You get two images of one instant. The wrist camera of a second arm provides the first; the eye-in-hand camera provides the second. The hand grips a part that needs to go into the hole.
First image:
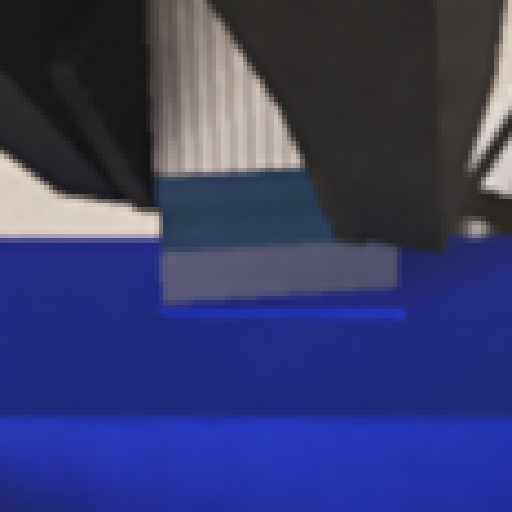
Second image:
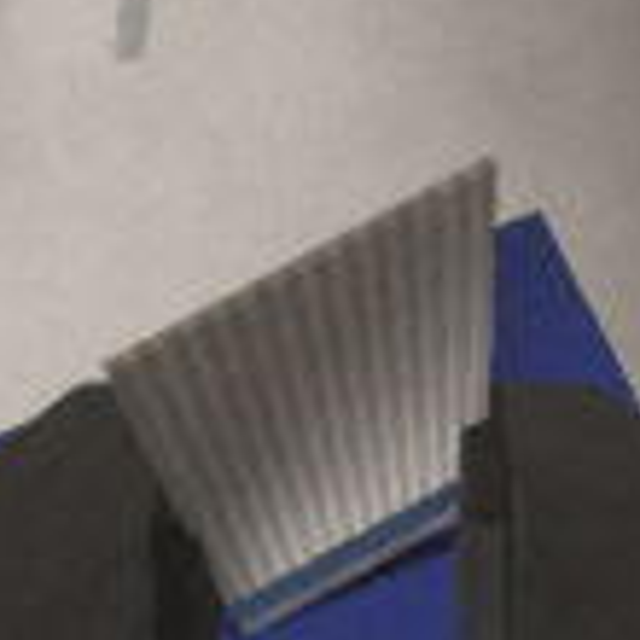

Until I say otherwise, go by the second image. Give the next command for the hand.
Roll the part 5.3° clockwise, as seen from its tail end. Then push it straight in.

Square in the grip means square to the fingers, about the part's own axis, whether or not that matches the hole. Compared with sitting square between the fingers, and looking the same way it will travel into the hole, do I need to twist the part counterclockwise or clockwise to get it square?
clockwise

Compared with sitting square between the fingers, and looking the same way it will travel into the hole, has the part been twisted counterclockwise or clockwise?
counterclockwise
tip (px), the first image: (280, 292)
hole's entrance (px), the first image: (279, 315)
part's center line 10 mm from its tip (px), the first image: (276, 166)
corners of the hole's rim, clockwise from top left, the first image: (160, 311), (399, 311), (401, 318), (159, 318)
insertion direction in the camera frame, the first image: [0.00, 0.94, 0.33]
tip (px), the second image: (362, 563)
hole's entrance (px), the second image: (363, 572)
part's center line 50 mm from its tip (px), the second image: (313, 326)
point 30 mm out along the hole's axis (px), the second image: (353, 440)
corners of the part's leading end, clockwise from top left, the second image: (237, 624), (478, 490), (485, 503), (244, 637)
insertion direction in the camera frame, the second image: [0.02, 0.37, 0.93]
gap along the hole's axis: 1.7 mm
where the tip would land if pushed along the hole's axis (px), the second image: (362, 569)
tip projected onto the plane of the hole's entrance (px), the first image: (280, 314)

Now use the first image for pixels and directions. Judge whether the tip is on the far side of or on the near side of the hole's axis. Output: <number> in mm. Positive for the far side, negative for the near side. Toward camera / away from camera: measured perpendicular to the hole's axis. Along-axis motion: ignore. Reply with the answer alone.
0.2
